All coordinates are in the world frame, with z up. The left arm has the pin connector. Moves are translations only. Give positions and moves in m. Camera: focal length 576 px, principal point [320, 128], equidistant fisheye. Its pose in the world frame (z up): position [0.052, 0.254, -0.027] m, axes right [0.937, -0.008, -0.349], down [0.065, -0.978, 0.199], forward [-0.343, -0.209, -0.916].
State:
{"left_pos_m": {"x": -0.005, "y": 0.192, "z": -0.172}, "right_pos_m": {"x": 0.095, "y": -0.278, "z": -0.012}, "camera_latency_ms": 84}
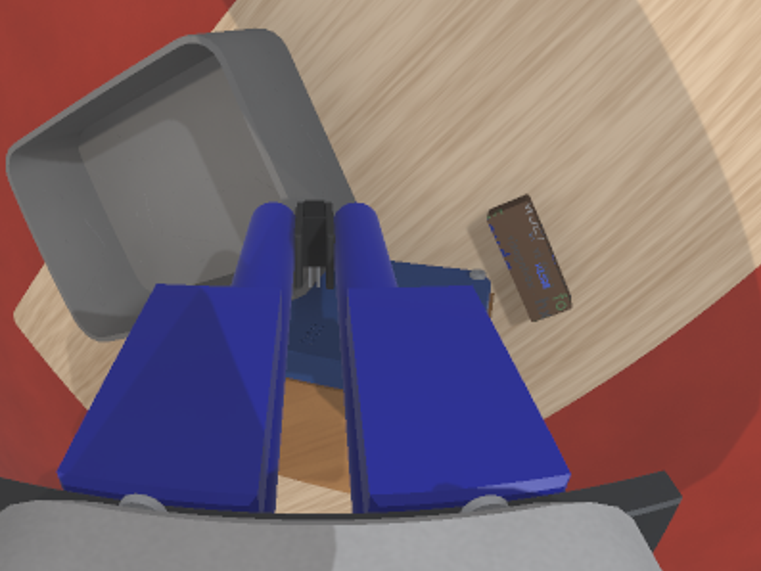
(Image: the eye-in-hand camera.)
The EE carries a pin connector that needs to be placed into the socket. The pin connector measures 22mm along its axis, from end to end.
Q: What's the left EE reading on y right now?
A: 0.192
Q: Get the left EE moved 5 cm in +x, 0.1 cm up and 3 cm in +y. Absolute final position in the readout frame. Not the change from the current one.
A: {"x": 0.045, "y": 0.222, "z": -0.171}
